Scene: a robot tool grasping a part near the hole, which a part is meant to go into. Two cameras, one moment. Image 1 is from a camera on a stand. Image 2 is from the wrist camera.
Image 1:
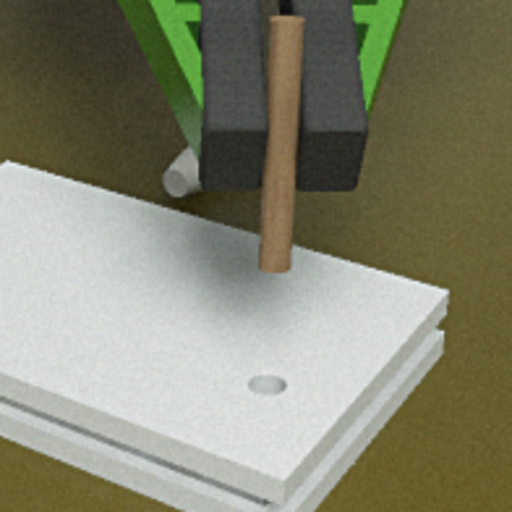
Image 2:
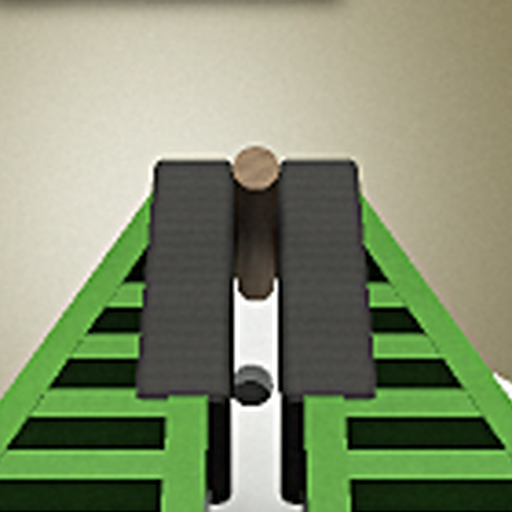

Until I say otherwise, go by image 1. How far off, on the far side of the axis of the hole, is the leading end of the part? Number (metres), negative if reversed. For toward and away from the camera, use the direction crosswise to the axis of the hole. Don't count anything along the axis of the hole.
-0.0023
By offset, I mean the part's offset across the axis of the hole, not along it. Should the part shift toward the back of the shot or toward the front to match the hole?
Toward the back
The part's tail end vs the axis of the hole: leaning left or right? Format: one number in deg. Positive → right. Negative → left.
1
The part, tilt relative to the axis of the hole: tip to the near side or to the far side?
Near side
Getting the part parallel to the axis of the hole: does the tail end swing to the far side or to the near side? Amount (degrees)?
Near side, 10°
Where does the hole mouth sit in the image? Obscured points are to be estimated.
(267, 383)
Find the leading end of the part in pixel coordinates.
(274, 267)
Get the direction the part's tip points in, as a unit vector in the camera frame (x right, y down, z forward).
[-0.01, 0.95, 0.32]
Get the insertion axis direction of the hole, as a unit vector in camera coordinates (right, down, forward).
[0.02, 0.88, 0.48]
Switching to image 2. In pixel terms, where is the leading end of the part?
(256, 283)
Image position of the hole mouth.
(251, 385)
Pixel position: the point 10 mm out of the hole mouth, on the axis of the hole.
(254, 344)
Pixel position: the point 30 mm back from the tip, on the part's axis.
(256, 172)
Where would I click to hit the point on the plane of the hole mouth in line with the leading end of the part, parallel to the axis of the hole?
(250, 367)
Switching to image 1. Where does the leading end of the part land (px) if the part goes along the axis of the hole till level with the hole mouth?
(269, 393)
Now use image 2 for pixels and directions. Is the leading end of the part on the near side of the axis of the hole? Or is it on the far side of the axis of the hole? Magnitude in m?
Far side, 0.0023 m
